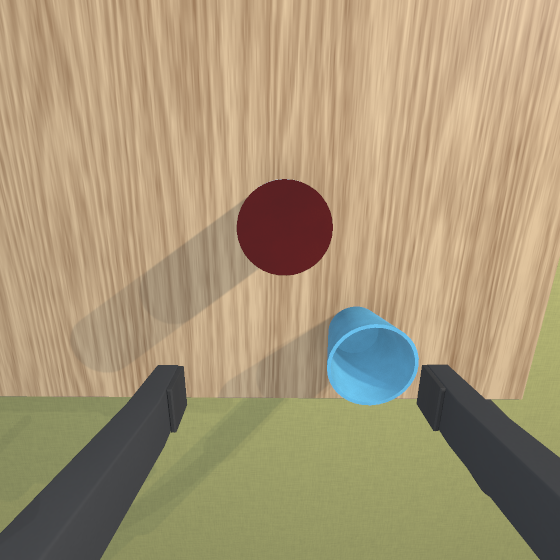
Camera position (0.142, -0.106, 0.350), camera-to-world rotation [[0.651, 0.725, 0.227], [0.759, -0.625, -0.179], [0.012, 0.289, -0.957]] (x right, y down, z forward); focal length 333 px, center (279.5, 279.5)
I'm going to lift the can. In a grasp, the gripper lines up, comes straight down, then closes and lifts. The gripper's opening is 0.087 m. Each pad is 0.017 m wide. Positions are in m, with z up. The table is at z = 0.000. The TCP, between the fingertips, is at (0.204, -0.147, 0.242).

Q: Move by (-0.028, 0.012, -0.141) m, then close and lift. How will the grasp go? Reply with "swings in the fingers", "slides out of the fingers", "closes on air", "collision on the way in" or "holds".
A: holds

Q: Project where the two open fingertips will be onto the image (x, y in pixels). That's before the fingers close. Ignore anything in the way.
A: (219, 240) and (334, 240)

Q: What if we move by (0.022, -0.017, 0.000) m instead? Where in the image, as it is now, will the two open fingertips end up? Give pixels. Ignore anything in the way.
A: (194, 445) and (413, 443)

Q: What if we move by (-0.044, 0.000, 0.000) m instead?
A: (94, 302) and (348, 301)

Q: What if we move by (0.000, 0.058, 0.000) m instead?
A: (305, 288) and (558, 288)

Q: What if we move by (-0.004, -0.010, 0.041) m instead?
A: (105, 491) and (443, 488)

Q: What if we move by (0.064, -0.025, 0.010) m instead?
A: (250, 539) and (465, 537)

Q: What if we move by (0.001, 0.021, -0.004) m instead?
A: (230, 348) and (461, 347)
